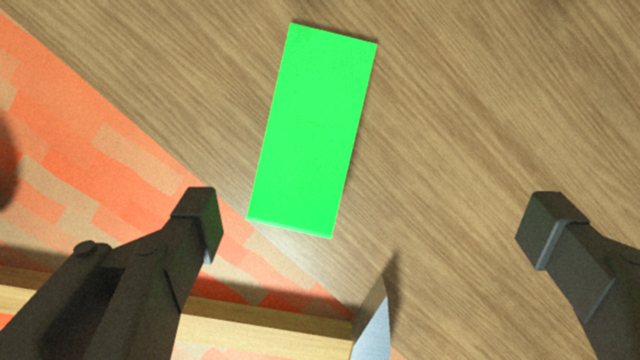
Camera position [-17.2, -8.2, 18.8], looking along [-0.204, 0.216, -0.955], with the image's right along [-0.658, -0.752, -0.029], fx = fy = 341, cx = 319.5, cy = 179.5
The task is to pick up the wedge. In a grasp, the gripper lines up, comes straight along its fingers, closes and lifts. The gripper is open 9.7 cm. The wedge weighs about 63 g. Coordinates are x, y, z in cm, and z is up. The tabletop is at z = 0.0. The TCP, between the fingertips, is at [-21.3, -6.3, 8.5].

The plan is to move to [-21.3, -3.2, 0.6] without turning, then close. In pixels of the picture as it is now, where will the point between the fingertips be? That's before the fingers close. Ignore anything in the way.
[311, 192]

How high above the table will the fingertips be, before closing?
0.6 cm

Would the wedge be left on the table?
No.

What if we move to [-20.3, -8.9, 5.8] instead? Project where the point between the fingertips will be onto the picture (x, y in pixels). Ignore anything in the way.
[397, 125]

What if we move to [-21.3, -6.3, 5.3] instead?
[360, 183]

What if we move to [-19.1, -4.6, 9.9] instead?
[276, 214]

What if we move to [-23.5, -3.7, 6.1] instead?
[347, 265]
